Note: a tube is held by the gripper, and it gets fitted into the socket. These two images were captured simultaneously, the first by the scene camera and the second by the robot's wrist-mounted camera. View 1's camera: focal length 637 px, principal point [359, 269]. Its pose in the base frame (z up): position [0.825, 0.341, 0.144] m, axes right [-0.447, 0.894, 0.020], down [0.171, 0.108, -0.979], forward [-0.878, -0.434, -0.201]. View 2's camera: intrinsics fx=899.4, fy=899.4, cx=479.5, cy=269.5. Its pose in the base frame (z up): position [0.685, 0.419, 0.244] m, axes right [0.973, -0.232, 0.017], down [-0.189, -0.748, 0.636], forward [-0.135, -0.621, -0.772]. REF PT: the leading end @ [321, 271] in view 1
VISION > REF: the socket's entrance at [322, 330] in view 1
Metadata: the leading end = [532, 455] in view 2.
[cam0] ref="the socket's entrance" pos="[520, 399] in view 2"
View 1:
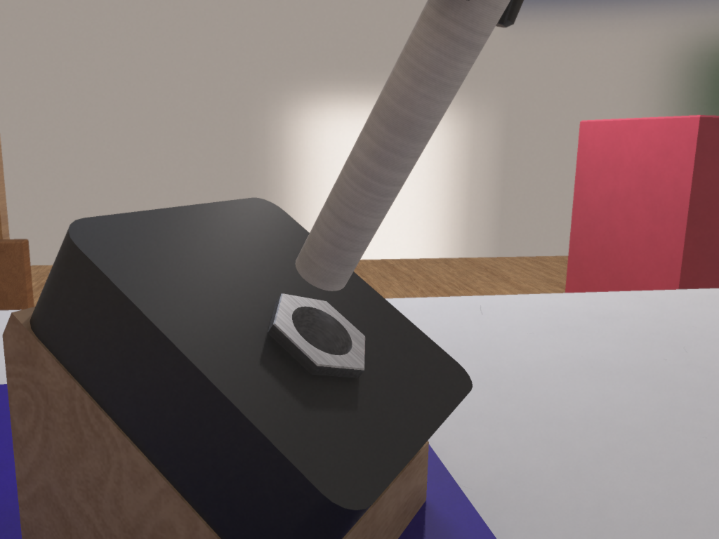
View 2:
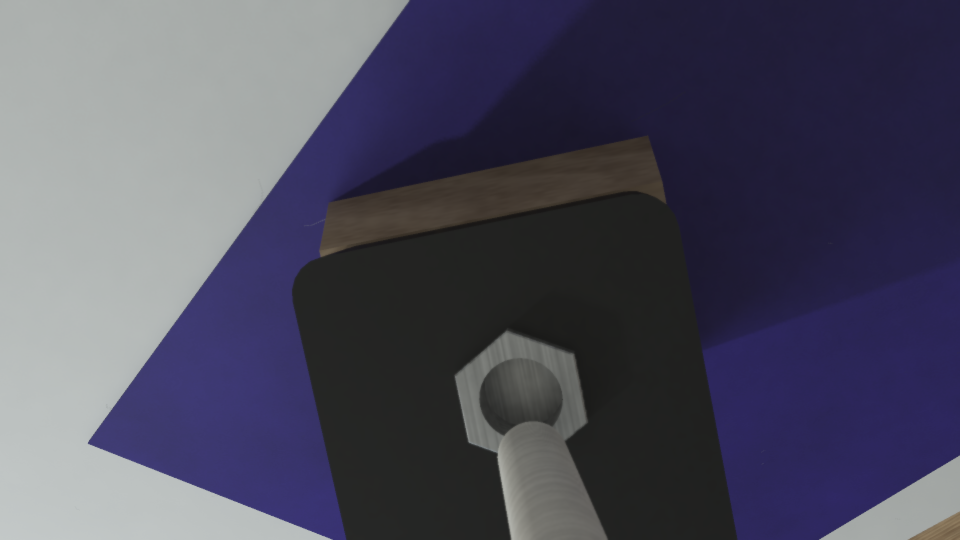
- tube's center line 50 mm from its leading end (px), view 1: [396, 133]
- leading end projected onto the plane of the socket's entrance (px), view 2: [536, 436]
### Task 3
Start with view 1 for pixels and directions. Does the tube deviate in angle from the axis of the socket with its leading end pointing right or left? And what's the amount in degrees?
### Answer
right, 4 deg
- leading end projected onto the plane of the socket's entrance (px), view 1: [295, 310]
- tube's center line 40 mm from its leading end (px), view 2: [551, 517]
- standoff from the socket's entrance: 16.3 mm
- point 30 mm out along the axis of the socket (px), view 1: [372, 257]
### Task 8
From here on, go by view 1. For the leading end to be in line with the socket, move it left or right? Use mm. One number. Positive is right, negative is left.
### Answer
10.5
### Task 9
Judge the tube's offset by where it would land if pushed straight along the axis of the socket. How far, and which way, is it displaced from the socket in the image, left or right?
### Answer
10.5 mm left
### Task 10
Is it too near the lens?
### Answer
No
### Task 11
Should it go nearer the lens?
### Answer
Yes
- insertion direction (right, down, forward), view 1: [-0.52, 0.75, 0.41]
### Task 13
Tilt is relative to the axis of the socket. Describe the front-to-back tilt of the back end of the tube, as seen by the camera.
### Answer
Leaning toward the camera
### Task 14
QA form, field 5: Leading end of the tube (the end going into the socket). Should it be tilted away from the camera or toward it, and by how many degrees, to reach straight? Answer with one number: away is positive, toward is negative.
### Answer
-8°
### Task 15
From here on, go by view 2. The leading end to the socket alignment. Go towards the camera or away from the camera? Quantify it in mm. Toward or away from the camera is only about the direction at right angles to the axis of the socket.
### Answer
towards, 8.6 mm
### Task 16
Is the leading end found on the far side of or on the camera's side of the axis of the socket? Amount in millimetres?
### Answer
far side, 8.6 mm
